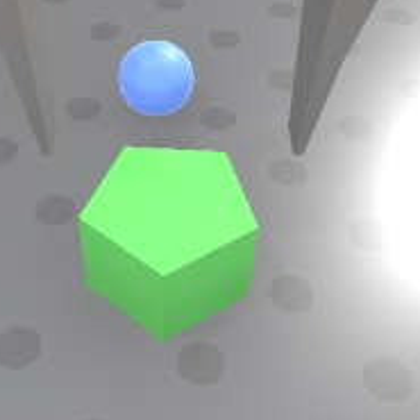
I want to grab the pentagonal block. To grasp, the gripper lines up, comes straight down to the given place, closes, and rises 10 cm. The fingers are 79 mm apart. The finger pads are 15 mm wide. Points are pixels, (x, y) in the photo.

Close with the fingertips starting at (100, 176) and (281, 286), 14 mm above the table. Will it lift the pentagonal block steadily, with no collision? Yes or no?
Yes
